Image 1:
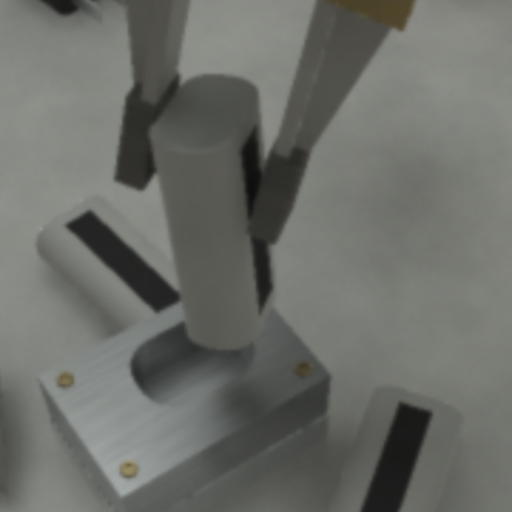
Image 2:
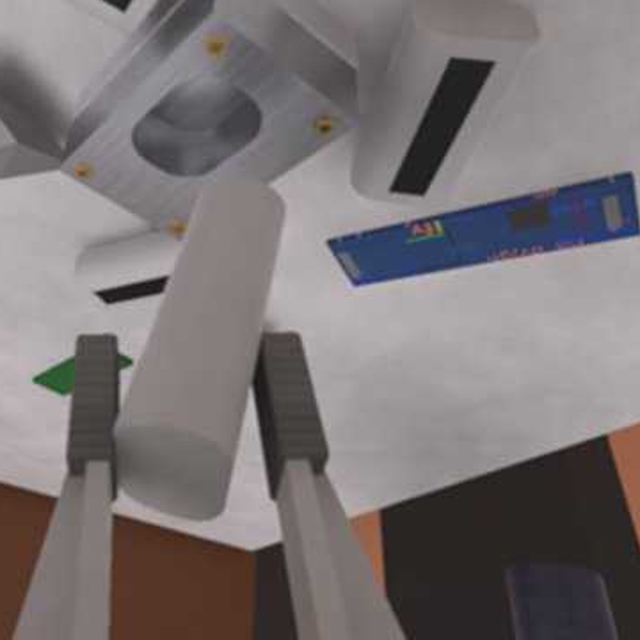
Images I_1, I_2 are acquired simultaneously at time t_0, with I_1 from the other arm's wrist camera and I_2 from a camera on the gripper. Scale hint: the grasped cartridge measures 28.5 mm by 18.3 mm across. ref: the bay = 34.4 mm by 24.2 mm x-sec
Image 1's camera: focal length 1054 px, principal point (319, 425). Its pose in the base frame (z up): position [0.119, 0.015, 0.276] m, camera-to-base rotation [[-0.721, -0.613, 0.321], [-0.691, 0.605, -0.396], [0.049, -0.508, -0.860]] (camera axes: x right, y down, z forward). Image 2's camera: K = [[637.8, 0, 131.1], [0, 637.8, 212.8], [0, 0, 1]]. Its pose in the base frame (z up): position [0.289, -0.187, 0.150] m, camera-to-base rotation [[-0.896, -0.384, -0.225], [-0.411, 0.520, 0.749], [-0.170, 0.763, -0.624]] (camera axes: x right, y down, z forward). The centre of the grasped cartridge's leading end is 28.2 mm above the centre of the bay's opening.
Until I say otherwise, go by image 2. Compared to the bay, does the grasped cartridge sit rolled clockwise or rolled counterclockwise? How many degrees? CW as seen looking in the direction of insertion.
Counterclockwise, 37°
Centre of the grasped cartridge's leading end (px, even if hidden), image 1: (233, 310)
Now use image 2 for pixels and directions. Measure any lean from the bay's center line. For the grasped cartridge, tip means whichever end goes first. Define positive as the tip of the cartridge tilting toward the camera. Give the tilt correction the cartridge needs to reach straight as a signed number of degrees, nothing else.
8
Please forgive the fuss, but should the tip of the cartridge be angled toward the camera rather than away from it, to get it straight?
Yes
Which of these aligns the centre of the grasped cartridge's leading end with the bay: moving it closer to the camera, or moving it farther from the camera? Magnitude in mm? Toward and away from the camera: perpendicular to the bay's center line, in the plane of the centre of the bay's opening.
Closer, 0.6 mm
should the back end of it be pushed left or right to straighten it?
right
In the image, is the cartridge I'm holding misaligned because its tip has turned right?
Yes
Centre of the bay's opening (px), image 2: (194, 131)
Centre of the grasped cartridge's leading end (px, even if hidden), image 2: (238, 228)
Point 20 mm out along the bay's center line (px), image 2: (184, 191)
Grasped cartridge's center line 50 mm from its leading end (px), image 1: (209, 140)
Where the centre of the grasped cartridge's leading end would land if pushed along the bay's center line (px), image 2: (246, 138)
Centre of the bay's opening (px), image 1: (192, 358)
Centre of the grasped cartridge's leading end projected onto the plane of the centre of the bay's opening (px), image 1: (235, 372)
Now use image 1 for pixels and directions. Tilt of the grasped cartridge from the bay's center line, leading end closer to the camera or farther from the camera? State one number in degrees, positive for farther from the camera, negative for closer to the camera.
-10
